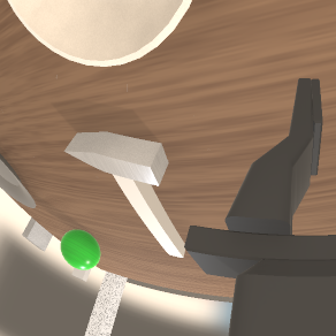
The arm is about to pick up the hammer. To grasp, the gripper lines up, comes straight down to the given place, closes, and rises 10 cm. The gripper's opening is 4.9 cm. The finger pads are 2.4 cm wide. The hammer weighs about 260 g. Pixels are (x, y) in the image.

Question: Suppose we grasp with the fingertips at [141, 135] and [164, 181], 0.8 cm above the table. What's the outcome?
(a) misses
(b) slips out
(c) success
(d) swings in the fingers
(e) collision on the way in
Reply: c
